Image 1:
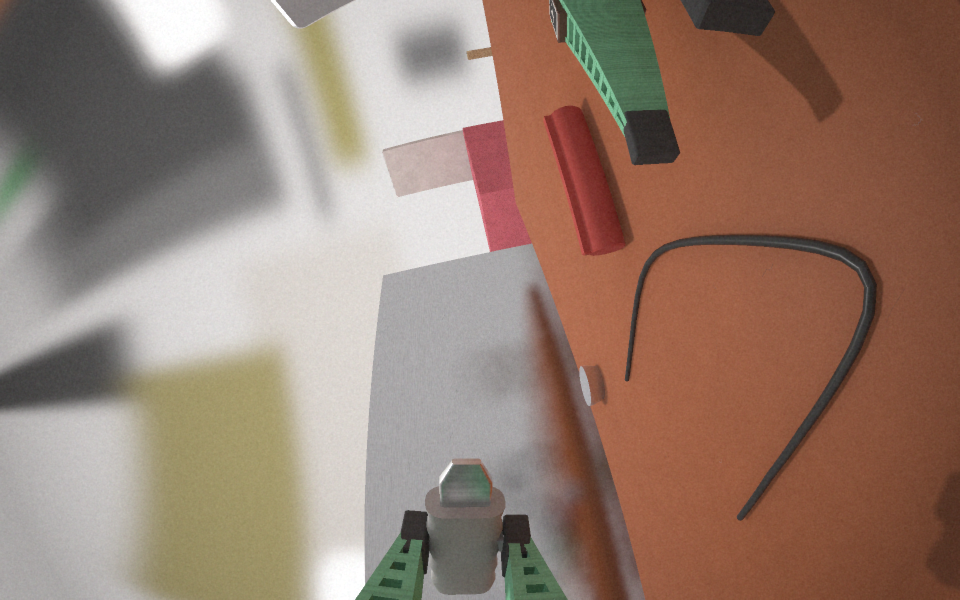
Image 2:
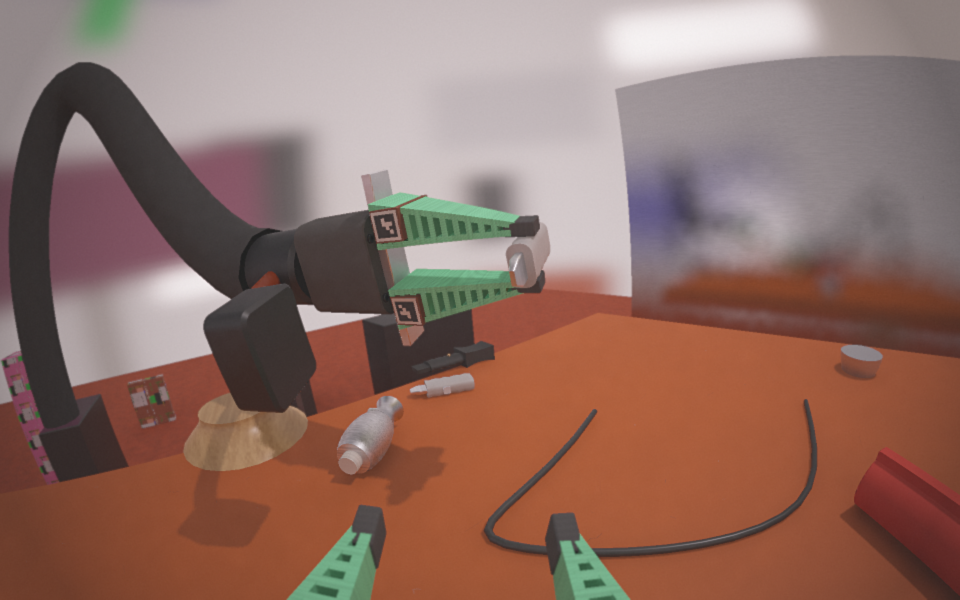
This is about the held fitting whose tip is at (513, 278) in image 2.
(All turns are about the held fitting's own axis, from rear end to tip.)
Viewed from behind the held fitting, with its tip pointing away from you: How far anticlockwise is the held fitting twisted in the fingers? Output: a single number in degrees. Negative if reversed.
-4.2
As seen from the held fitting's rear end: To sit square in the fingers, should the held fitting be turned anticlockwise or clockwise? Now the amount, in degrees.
4.2 deg anticlockwise
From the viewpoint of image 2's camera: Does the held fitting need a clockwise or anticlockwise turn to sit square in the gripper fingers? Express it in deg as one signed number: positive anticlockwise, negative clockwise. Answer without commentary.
-4.2
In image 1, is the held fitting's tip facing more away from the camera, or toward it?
toward
